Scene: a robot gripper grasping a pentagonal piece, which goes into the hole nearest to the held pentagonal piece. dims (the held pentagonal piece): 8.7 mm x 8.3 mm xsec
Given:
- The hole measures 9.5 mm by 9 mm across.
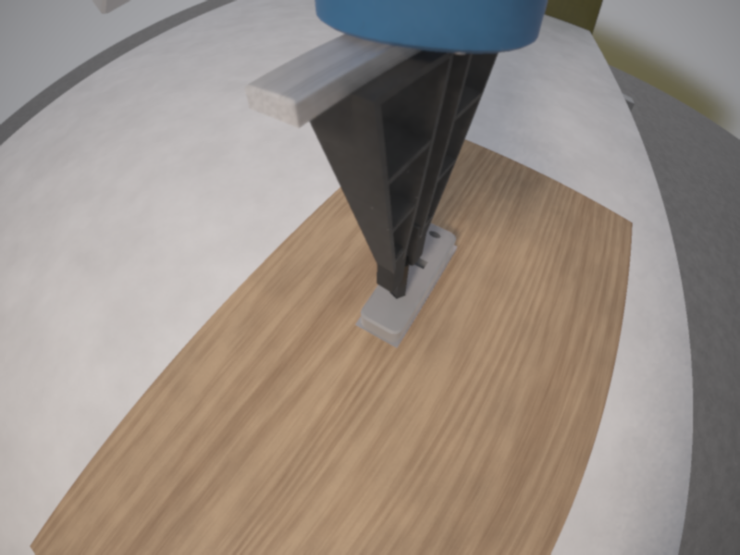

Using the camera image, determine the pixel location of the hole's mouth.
(398, 291)
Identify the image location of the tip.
(398, 291)
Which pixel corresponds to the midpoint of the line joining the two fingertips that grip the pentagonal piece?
(400, 267)
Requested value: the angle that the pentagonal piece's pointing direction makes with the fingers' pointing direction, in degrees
4°
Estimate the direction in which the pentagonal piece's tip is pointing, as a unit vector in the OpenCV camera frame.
[0.03, 0.46, 0.89]
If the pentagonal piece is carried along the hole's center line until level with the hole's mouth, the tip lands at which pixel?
(398, 292)
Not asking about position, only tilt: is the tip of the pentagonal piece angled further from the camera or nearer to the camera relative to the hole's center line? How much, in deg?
further, 4°
